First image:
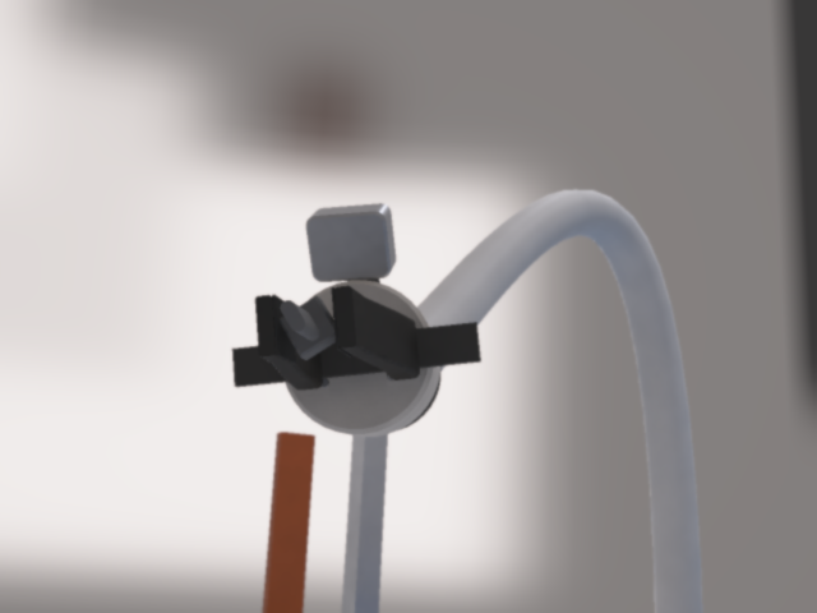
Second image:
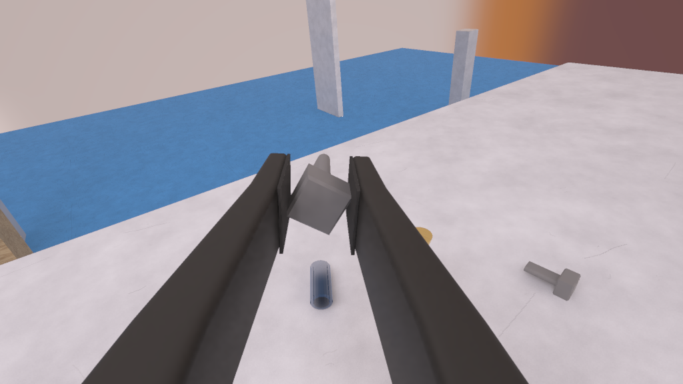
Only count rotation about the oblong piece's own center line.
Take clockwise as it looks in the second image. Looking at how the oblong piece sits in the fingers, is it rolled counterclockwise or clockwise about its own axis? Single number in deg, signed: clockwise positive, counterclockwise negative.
26
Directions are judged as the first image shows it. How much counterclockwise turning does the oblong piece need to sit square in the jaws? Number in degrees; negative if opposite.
-26
